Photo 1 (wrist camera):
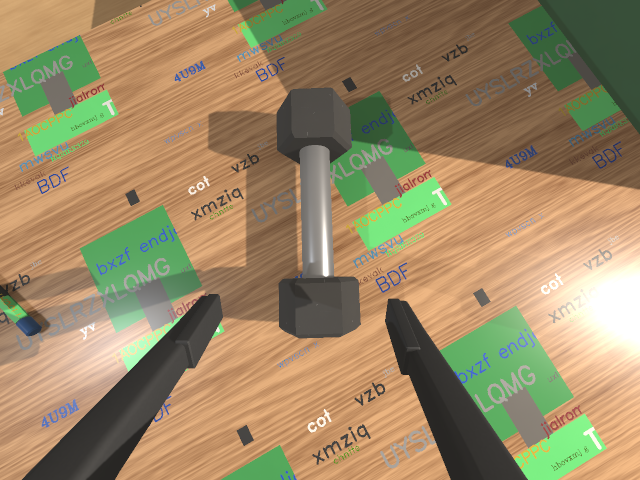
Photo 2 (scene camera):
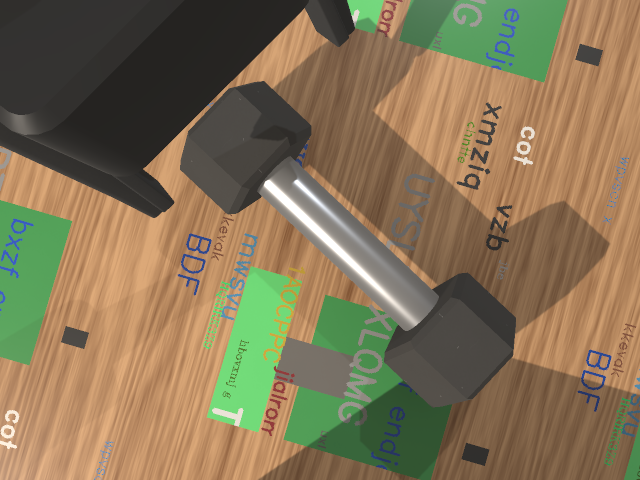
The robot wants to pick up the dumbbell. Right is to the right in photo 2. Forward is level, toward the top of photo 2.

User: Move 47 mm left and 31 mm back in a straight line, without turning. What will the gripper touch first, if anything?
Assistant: Nothing
